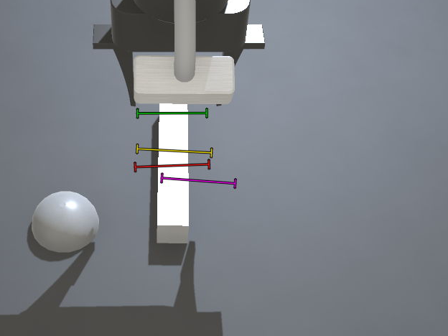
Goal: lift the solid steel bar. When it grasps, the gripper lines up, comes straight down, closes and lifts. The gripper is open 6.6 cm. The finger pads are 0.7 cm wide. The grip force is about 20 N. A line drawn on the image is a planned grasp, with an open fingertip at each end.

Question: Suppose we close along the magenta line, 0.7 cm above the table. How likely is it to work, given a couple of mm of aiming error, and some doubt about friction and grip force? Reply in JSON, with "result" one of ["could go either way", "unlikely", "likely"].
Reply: {"result": "unlikely"}
